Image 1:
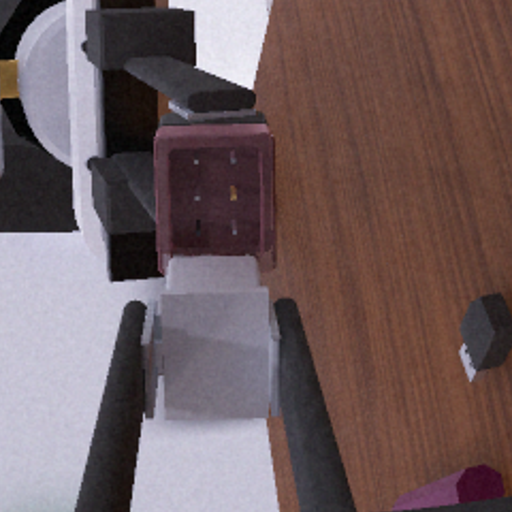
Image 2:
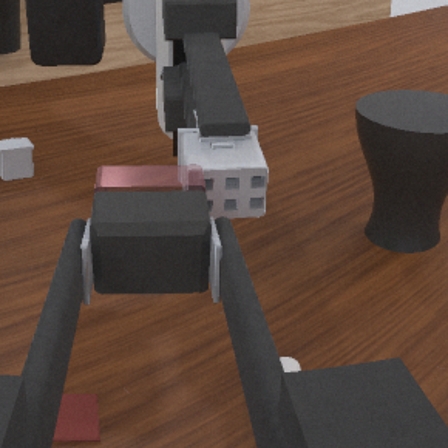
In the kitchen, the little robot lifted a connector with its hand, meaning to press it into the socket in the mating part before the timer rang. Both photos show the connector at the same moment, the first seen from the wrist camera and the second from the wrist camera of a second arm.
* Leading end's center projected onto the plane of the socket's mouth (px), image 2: [227, 195]
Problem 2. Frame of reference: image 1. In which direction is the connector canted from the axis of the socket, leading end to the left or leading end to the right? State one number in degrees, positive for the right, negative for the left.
0
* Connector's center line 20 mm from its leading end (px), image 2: [216, 152]
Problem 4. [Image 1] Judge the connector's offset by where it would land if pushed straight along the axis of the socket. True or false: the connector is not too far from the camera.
False
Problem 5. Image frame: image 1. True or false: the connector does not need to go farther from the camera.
True
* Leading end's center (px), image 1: [213, 309]
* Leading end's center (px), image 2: [227, 194]
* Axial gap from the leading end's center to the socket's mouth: 0.3 mm
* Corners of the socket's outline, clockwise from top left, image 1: [166, 148], [262, 145], [264, 262], [170, 264]
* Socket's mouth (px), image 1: [215, 206]
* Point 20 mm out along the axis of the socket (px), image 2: [149, 157]
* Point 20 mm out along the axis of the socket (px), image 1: [217, 244]
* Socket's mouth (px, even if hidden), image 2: [150, 199]
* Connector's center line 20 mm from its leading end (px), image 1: [215, 358]
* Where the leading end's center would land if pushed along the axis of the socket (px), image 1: [213, 308]
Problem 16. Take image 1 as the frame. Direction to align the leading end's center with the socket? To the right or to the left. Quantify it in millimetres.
Right, 1.0 mm
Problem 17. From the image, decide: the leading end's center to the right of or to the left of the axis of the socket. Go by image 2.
Right
